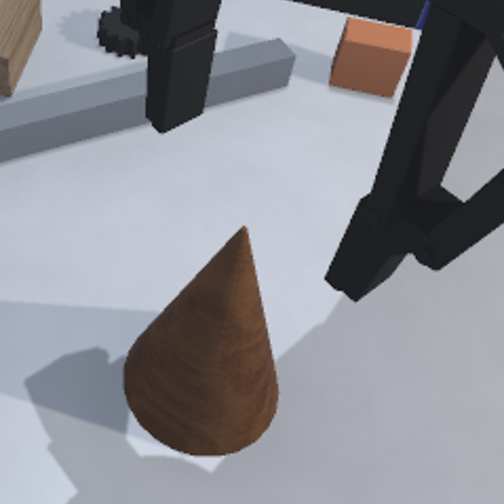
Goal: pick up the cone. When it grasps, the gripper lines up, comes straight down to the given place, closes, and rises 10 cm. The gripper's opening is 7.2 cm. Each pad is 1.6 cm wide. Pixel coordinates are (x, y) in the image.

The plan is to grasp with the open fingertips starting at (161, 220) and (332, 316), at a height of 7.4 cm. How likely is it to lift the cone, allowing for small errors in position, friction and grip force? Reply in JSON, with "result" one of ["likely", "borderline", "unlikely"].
{"result": "likely"}
